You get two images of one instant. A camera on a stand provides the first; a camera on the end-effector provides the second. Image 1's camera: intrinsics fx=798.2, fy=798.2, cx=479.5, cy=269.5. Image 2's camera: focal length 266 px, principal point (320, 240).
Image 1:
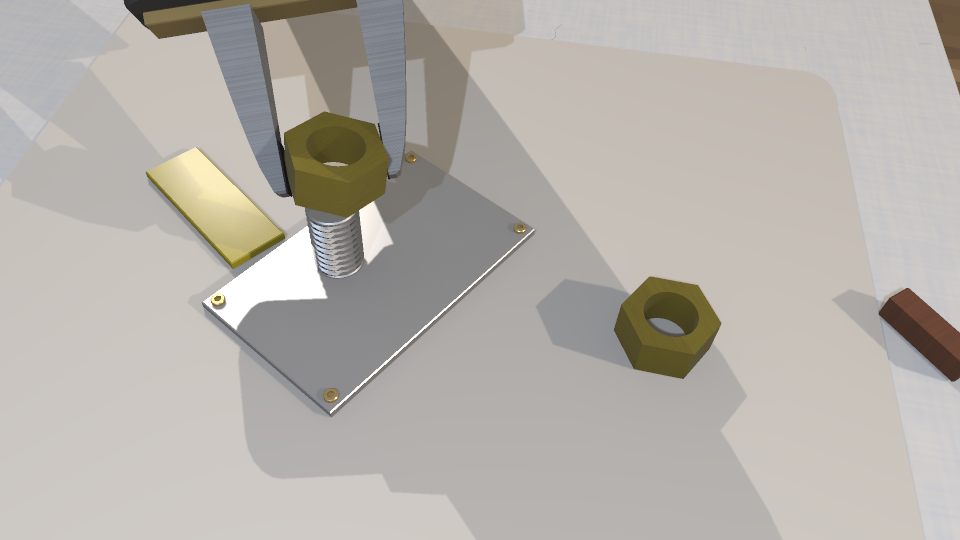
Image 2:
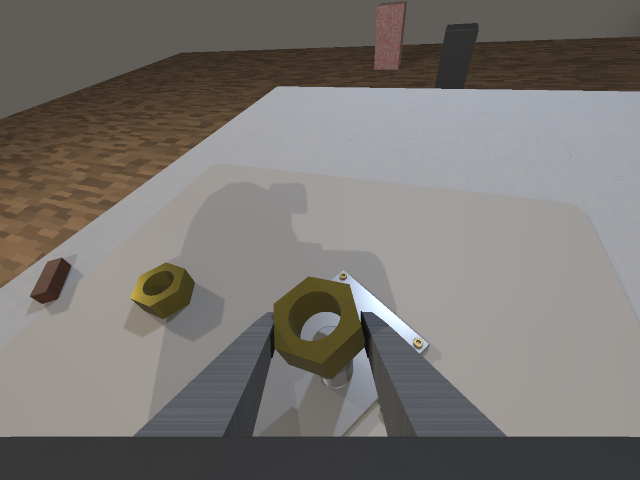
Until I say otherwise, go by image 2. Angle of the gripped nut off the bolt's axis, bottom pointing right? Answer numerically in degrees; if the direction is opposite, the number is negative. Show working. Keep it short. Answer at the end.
Bottom at (323, 333)
20 mm back along its center line: (314, 314)
If it were straight, that would be at (320, 314)
The difference has a component of 5.6 px left
At about 2.19 px/mm, that's 5.6 / 2.19 = 2.6 mm
Its rear end leans asin(2.6 / 20) = 7° that way, so its bottom points right
=> +7
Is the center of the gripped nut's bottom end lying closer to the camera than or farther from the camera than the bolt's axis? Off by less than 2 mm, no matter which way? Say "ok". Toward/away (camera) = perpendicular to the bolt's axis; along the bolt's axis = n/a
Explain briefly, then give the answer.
Image 2: bottom at (323, 333), bolt at (331, 345)
Image 1: bottom at (334, 181), bolt at (331, 205)
Let g be the gap along the axis, d the offset away from image 2's camera, and s the offset to the right in image 2
s ≈ -2.9 mm
In image 2 it looks 5.9 mm out along the axis: 0.39 g + 0.92 d + 0.02 s = 5.9
In image 1 it looks 9.8 mm out along the axis: 0.69 g - 0.71 d - 0.08 s = 9.8
Solving: g = 14.3 mm, d = 0.4 mm
=> ok
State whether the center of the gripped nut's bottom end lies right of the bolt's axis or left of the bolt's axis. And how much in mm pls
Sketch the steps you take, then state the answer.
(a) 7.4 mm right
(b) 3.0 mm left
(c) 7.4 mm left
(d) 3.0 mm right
Bottom at (323, 333), bolt at (331, 345)
Gap along the axis ≈ 14.2 mm
Pushed straight on, it lands at (325, 345)
Its miss has a component of 5.4 px left
Scale that way ≈ 1.83 px/mm
Offset = 5.4 / 1.83 = 3.0 mm
=> b
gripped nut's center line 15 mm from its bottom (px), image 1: (335, 155)
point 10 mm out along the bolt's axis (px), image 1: (329, 189)
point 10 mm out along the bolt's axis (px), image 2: (330, 337)
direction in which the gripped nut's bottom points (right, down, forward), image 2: [0.22, 0.68, 0.70]
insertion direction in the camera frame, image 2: [0.09, 0.69, 0.71]
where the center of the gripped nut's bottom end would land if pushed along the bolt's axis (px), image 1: (338, 204)
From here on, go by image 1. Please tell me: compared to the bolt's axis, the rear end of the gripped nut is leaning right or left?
right
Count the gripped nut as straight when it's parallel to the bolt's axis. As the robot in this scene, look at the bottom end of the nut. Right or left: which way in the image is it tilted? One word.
left
